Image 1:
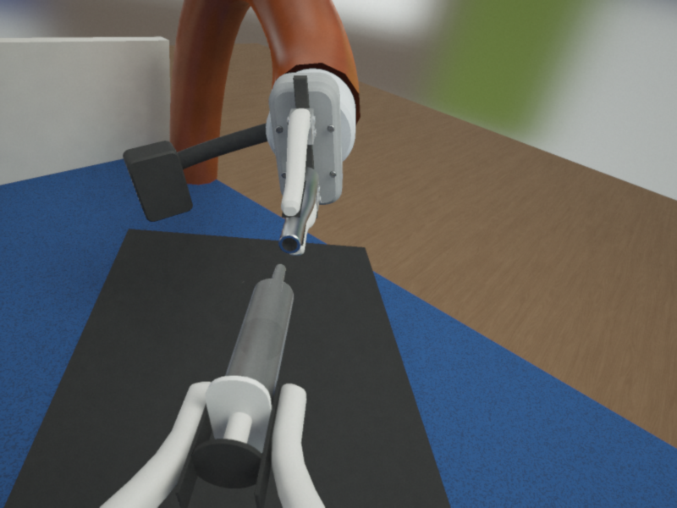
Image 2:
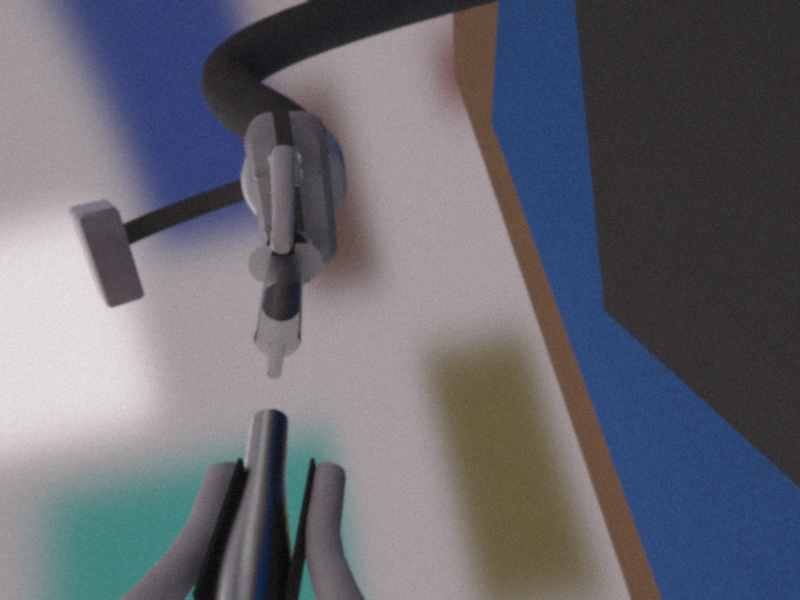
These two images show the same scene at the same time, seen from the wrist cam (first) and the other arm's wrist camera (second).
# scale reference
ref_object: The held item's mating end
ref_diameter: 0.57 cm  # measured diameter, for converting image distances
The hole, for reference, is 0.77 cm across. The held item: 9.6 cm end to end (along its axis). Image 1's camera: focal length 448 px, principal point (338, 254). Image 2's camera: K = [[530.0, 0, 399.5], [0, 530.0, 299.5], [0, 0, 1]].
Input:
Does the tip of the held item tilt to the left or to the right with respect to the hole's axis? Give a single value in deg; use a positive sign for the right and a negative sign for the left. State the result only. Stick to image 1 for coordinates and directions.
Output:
0
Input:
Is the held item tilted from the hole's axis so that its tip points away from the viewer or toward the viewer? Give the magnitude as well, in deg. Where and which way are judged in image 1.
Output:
0 degrees
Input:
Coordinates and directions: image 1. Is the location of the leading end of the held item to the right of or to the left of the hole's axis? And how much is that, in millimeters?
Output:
left, 1.4 mm
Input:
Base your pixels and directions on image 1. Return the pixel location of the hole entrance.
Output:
(289, 244)
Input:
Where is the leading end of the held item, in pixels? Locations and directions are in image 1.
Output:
(280, 268)
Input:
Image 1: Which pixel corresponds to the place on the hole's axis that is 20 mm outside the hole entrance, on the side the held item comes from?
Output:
(284, 267)
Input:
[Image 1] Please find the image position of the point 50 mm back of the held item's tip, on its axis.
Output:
(259, 347)
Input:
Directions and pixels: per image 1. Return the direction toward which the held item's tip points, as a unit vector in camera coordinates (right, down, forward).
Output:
[0.04, -0.53, 0.85]
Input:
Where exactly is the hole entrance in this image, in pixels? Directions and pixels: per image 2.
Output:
(270, 421)
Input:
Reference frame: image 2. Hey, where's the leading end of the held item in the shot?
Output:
(274, 373)
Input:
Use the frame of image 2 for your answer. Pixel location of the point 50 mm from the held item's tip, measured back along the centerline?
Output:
(282, 296)
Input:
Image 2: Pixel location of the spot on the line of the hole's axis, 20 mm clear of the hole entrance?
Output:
(274, 379)
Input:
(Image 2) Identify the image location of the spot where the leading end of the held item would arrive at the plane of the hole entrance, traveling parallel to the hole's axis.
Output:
(269, 418)
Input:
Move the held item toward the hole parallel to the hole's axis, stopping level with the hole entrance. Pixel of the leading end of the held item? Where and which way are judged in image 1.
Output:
(286, 244)
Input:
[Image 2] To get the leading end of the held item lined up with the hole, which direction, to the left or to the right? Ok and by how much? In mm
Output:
right, 0.3 mm
